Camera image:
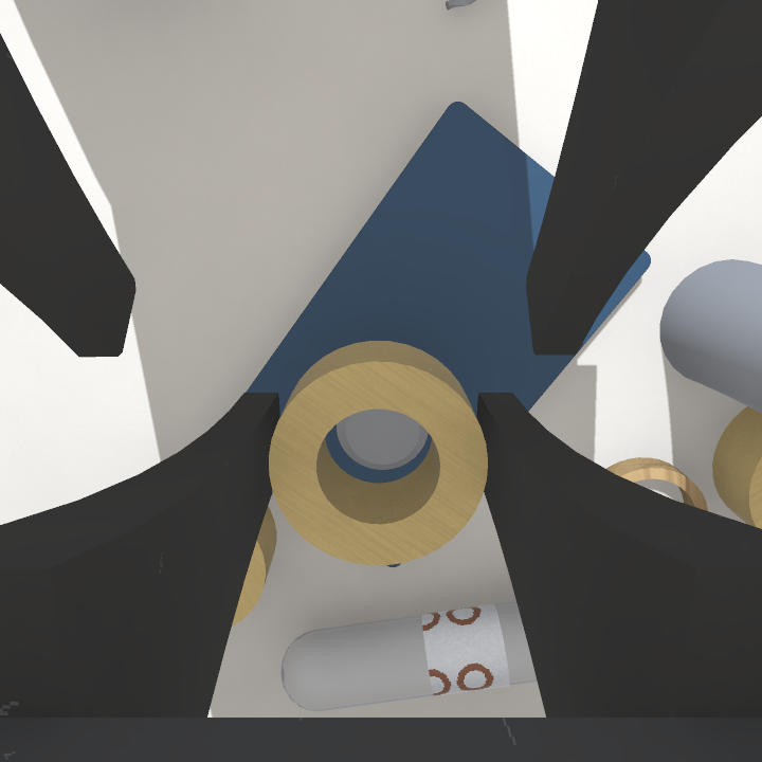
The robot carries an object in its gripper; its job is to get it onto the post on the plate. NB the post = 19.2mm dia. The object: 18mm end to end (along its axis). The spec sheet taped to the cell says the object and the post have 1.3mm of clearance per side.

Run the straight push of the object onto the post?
Yes. It's lined up and straight, so slide it straight on.
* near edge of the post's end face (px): [382, 394]
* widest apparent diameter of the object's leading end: 190 px
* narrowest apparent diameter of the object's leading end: 178 px
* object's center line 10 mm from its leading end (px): [378, 451]
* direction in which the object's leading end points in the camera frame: [0.00, -0.26, 0.96]
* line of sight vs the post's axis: 20°
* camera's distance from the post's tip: 13.1 cm
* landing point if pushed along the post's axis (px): [378, 431]
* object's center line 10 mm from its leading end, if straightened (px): [378, 451]
